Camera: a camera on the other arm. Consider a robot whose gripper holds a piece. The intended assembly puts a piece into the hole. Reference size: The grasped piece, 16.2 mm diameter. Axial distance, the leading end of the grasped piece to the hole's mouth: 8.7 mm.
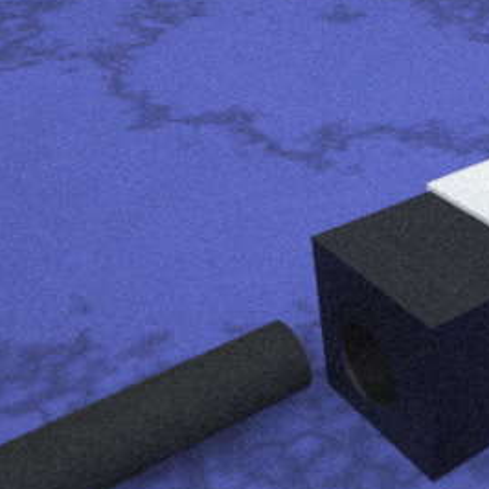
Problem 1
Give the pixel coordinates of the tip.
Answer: [291, 353]

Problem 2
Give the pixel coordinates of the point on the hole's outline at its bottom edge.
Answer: [386, 407]

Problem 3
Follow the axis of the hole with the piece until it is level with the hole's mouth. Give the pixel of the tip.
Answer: [325, 337]

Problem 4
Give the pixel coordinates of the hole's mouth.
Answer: [366, 366]

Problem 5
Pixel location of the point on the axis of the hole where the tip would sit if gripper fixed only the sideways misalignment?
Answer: [331, 383]

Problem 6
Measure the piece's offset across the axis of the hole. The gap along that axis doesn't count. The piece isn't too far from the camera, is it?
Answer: Yes, it is.

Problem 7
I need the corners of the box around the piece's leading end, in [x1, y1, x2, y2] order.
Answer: [271, 319, 312, 387]

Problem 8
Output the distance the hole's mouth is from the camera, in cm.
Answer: 16.7 cm

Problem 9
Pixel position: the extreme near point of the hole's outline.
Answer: [385, 358]

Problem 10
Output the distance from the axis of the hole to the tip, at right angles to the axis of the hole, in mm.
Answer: 15.9
